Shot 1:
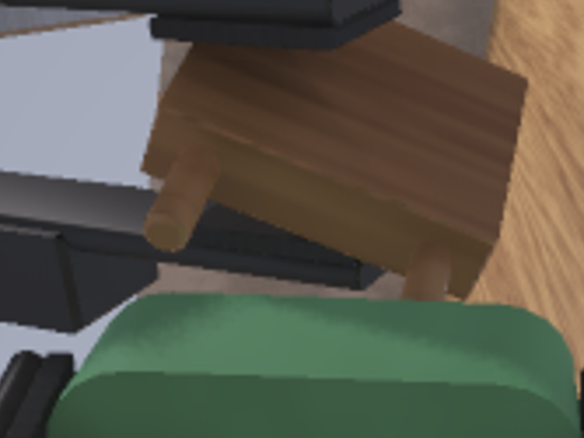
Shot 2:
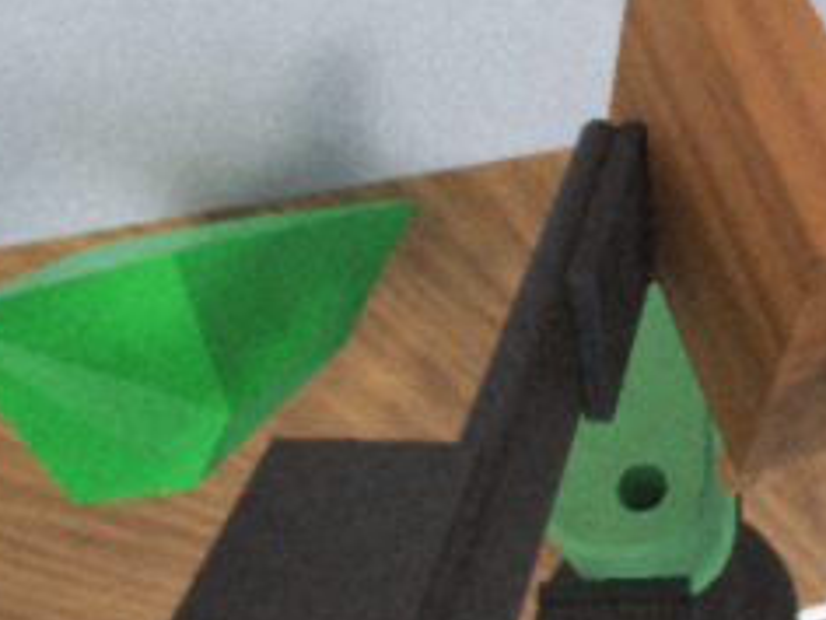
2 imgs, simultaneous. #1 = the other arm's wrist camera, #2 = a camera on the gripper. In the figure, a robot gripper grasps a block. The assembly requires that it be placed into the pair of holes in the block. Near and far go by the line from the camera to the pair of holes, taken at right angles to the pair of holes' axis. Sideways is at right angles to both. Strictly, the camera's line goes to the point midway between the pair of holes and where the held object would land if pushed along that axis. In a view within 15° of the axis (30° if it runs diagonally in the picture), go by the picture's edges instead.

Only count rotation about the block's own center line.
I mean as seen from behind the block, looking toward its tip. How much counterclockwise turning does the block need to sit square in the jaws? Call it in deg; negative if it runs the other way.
-27
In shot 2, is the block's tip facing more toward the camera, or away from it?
Away
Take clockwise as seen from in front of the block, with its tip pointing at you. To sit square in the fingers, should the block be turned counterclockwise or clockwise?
Counterclockwise
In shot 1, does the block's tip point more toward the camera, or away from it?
Toward
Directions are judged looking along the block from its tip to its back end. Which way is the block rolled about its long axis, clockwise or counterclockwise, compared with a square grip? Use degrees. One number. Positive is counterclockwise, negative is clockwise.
-27
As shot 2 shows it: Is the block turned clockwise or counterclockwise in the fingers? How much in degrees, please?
Counterclockwise, 27°
